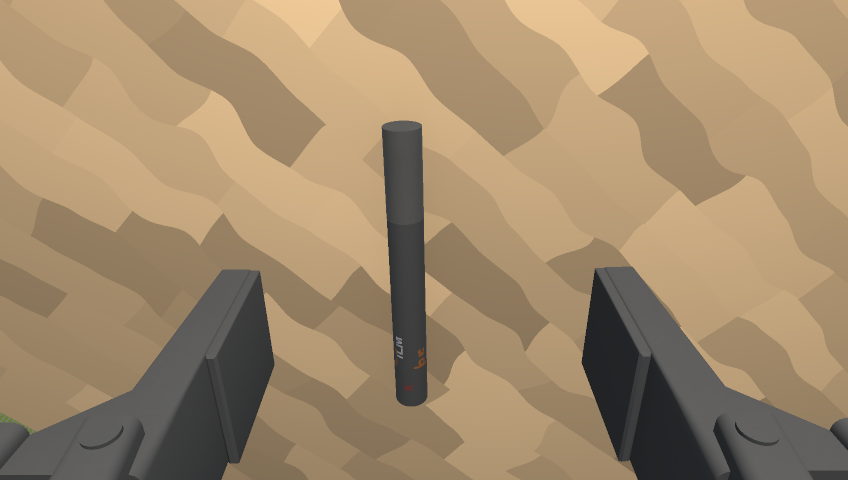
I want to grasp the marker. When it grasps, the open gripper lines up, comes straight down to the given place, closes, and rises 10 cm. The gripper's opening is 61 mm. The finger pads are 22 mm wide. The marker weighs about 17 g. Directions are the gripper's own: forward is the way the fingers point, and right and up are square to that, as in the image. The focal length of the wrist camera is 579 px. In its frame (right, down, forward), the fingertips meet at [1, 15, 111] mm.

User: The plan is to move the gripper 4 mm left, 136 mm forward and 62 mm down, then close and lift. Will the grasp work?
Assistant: Yes.

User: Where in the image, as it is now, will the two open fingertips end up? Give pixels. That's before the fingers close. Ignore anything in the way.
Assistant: [350, 259] and [486, 258]

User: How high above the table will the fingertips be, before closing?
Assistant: 8 mm

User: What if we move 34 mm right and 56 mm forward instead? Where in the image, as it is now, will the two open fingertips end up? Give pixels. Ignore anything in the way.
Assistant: [440, 202] and [660, 200]

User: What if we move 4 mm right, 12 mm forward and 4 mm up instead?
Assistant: [296, 268] and [592, 266]

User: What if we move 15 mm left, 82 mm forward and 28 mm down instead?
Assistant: [292, 250] and [472, 249]
